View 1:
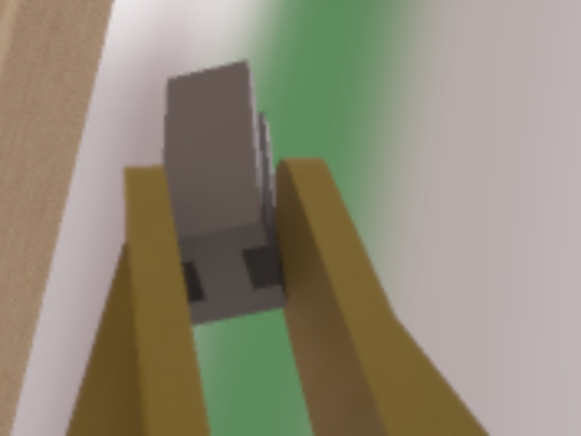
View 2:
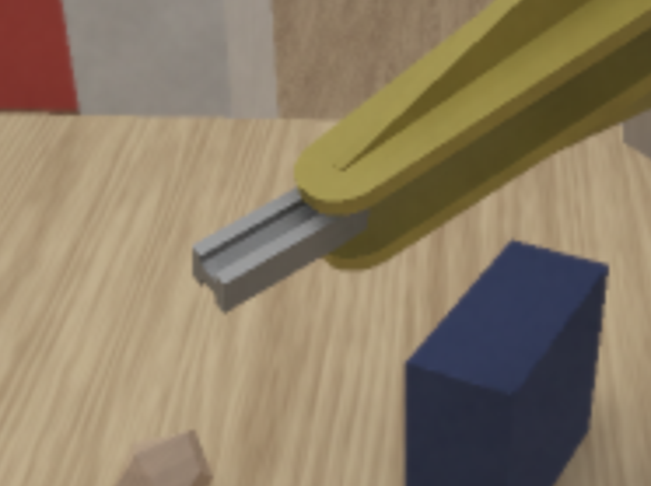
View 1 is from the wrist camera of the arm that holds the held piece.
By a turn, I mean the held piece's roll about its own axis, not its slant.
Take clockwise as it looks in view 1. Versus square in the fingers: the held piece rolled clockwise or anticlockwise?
anticlockwise
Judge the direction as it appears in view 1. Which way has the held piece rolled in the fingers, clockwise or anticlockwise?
anticlockwise
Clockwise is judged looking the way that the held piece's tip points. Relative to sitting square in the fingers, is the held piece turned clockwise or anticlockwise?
anticlockwise
